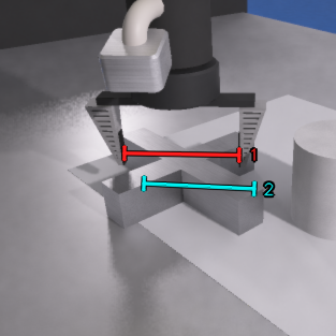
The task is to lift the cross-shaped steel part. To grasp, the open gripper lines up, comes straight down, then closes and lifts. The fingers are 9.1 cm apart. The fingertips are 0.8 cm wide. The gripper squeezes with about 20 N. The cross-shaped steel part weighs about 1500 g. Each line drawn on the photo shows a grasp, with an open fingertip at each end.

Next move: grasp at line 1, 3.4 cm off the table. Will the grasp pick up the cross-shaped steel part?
No.
